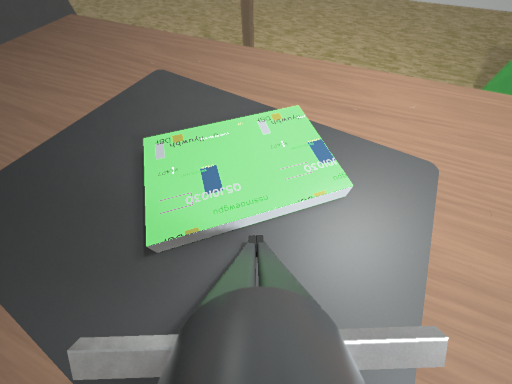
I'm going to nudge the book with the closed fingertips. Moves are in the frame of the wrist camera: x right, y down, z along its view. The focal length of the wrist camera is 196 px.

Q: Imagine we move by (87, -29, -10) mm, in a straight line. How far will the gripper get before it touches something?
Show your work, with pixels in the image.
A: Path of the gripper's tip: (256, 241) to (363, 208)
Height above the table: 9 mm to 31 mm
Nothing is in the way.
Answer: All the way
